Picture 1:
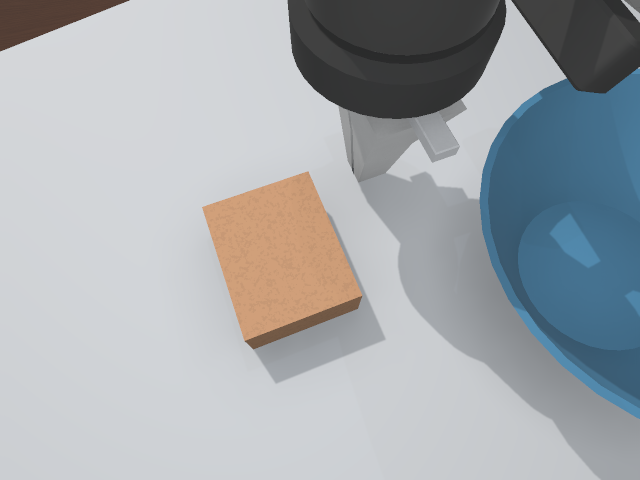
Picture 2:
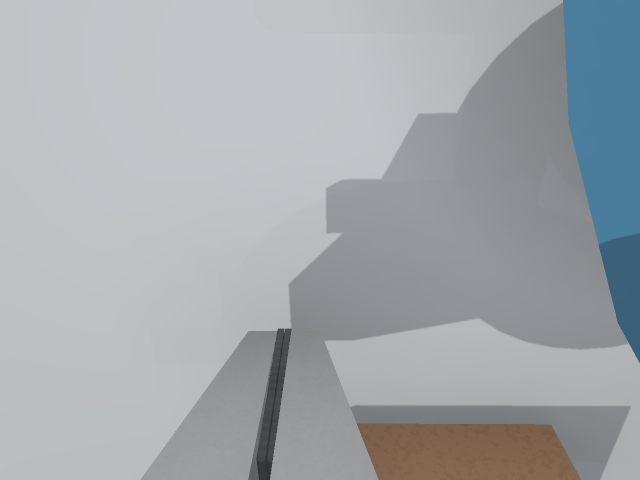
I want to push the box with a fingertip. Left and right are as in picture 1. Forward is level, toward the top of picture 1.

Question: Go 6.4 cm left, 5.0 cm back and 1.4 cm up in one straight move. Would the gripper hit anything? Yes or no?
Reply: Yes
